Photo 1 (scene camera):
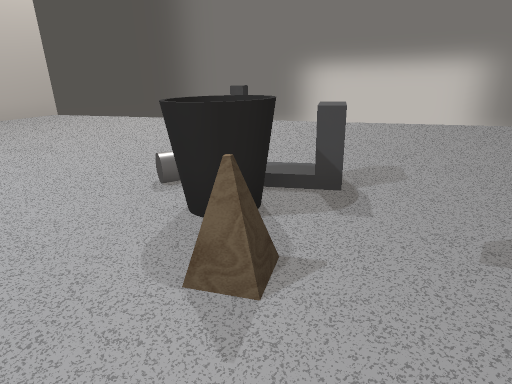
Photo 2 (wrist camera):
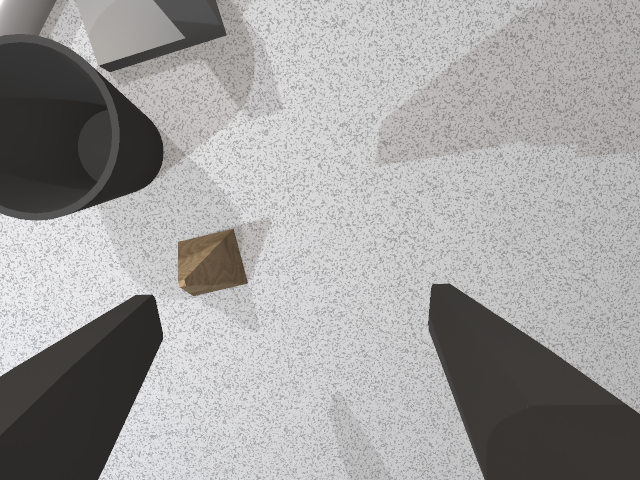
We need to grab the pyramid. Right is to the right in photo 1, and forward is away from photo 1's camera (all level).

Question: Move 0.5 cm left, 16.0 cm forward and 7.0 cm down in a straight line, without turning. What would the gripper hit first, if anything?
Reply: The cup
